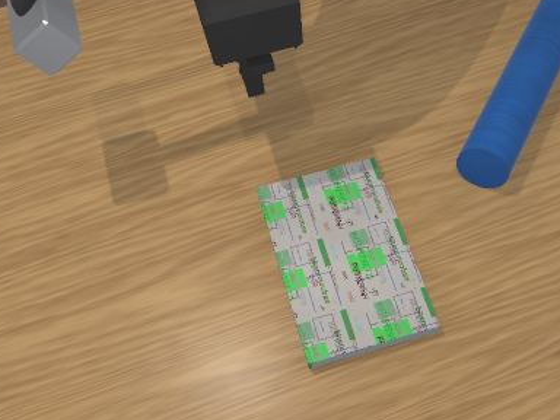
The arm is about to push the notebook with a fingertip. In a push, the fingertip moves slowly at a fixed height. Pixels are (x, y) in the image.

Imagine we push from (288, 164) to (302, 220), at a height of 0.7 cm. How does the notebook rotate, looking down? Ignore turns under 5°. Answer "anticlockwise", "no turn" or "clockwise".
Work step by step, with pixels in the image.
In the image, it goes mostly down.
The center of mass is at (343, 257).
The push's line passes left of the center of mass.
Pushing down, left of the center of mass, turns it counterclockwise.
Answer: anticlockwise
